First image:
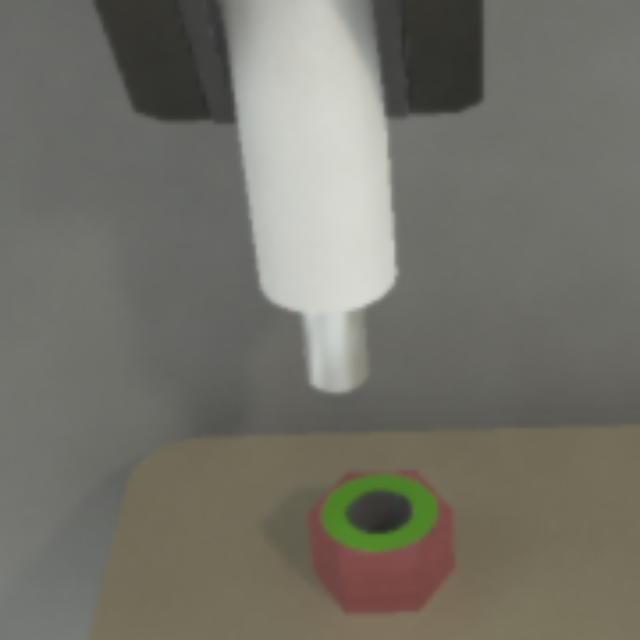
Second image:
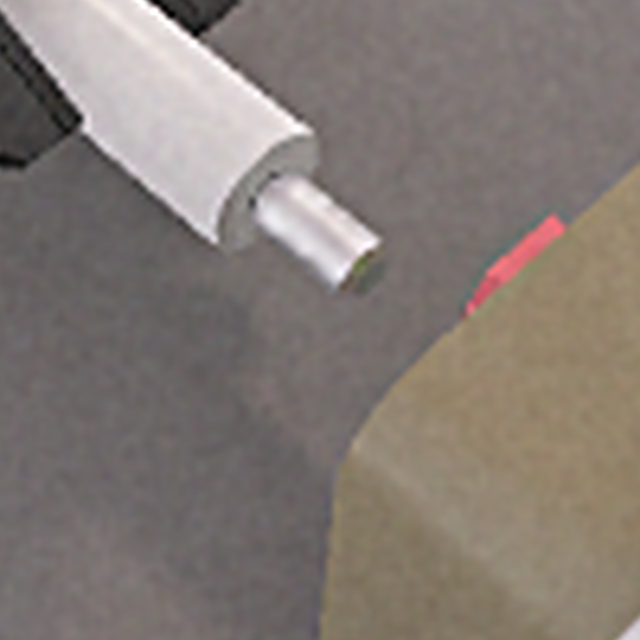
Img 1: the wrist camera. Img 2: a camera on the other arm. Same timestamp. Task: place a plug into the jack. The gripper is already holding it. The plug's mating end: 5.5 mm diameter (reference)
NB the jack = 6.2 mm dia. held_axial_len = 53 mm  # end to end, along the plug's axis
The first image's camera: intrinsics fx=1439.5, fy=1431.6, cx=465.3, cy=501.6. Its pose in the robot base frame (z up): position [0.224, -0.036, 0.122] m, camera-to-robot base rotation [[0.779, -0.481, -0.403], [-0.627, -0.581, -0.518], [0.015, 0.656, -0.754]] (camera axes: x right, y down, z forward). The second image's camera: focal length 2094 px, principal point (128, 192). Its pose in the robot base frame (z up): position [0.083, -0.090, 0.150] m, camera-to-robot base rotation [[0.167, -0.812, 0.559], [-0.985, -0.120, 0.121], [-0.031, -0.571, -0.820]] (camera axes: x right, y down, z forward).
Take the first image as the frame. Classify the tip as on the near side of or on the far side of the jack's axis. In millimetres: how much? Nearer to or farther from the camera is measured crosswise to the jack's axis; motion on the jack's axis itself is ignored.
6.9 mm to the far side
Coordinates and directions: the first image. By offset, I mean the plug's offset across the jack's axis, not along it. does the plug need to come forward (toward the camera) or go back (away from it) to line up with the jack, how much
forward, 6.9 mm
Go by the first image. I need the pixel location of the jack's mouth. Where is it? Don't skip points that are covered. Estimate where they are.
(379, 511)
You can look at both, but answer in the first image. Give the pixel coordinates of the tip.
(339, 381)
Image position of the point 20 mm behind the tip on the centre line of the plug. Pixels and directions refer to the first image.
(318, 180)
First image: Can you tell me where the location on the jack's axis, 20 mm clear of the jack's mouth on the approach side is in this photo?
(363, 328)
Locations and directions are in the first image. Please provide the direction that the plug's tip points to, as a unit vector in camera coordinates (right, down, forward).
[0.02, 0.75, 0.66]
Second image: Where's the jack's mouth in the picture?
(510, 287)
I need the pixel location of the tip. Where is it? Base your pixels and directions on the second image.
(370, 278)
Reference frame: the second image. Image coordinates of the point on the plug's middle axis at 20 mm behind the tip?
(186, 125)
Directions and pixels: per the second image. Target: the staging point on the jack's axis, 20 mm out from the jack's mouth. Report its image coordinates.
(308, 125)
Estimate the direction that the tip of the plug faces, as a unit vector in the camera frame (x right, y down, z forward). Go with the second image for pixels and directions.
[0.68, 0.59, -0.44]
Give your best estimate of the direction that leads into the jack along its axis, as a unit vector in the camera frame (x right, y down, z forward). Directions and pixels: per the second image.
[0.68, 0.59, -0.44]
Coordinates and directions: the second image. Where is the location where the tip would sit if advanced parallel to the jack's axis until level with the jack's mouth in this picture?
(470, 361)
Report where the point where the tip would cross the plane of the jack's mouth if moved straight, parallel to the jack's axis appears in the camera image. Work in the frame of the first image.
(347, 466)
